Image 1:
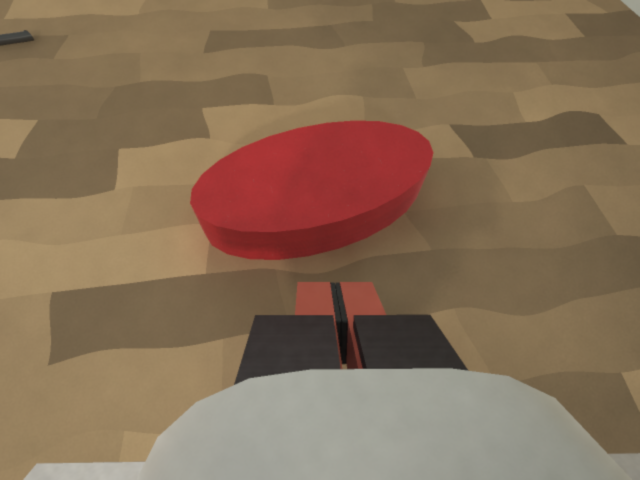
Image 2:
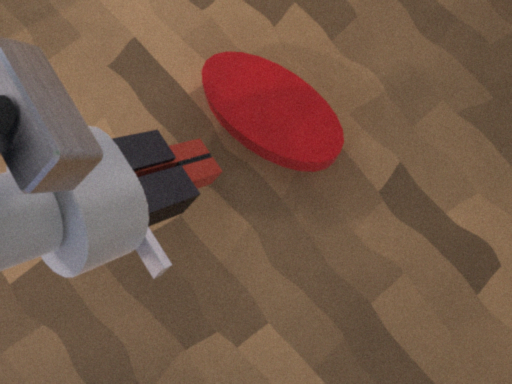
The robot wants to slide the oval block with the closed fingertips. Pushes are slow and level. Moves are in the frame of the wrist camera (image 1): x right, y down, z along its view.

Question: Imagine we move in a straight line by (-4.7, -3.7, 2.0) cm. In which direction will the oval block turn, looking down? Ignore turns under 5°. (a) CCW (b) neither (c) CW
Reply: c
